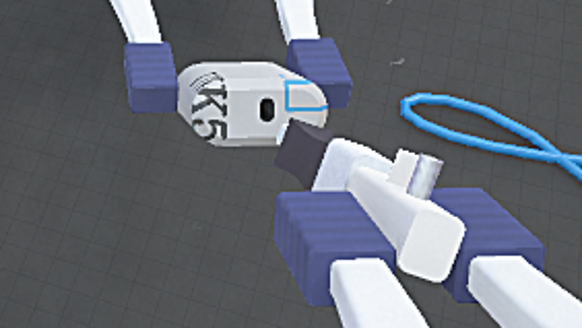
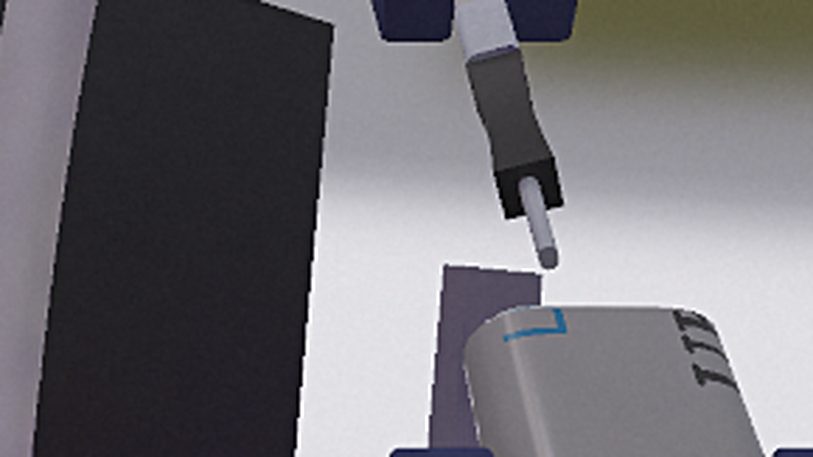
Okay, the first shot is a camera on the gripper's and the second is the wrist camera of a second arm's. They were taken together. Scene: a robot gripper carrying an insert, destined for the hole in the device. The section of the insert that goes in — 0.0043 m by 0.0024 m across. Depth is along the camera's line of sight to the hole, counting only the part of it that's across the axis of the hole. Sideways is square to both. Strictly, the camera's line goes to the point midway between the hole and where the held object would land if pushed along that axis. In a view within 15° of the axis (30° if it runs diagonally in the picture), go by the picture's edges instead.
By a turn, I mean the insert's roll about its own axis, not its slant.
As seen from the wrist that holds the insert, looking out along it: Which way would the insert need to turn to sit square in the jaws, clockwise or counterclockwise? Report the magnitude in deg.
20.0° counterclockwise
